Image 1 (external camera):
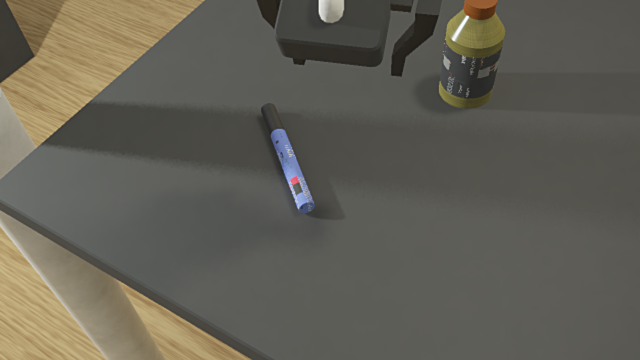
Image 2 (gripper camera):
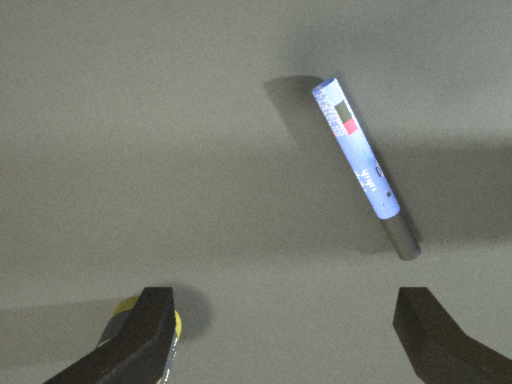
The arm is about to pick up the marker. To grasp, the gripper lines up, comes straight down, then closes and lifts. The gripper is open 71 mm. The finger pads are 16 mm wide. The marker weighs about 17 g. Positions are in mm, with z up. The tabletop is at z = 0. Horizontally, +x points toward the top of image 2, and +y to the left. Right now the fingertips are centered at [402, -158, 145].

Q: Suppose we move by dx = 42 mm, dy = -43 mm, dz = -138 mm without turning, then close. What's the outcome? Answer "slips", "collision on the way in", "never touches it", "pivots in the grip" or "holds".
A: holds

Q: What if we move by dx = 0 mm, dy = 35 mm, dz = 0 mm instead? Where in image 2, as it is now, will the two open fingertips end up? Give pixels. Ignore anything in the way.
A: [66, 307] and [287, 307]

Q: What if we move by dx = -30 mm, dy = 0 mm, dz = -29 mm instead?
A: [194, 316] and [361, 316]

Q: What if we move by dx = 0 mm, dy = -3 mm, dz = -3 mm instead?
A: [184, 300] and [400, 300]

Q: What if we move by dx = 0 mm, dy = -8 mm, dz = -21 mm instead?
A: [207, 268] and [397, 268]

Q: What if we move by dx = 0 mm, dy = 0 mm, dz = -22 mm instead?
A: [186, 267] and [375, 267]

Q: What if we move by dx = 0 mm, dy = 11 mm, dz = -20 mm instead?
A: [154, 270] and [346, 270]

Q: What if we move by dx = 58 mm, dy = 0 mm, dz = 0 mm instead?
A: [154, 128] and [429, 128]

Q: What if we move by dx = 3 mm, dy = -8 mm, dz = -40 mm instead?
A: [213, 235] and [383, 235]
